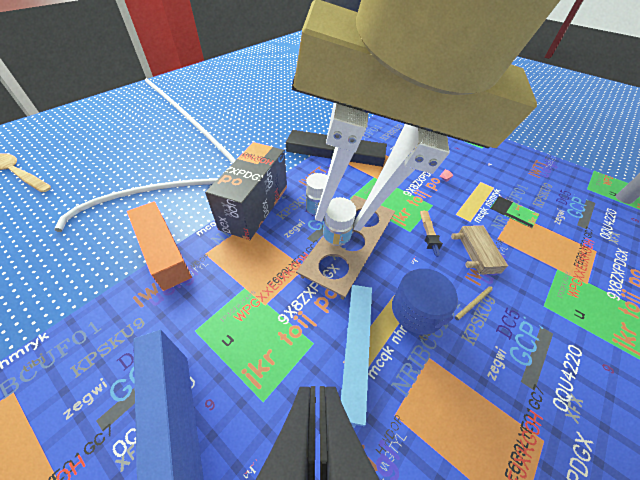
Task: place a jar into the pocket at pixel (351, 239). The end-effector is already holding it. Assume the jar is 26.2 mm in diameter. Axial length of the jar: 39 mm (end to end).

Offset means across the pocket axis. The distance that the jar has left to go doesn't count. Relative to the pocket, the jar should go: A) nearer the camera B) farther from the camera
B

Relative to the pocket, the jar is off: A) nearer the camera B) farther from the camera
A

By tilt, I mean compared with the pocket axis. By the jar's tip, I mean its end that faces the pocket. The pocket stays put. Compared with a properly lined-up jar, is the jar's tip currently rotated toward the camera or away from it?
The tip is rotated 9° away from the camera.

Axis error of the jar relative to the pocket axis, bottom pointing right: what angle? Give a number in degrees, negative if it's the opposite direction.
-2

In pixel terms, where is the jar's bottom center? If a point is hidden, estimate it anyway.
[336, 234]

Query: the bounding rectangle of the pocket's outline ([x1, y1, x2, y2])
[336, 229, 365, 251]

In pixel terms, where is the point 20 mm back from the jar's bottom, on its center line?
[338, 222]

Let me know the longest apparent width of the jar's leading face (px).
24

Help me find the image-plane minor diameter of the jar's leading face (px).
20

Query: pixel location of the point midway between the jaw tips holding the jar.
[337, 222]

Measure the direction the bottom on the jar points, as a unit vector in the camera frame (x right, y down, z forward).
[-0.03, 0.51, 0.86]

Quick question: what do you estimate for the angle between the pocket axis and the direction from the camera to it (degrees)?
41

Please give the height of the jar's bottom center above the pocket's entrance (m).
0.008

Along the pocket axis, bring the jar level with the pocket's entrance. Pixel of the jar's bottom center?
[336, 240]

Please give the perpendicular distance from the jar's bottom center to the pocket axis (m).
0.014
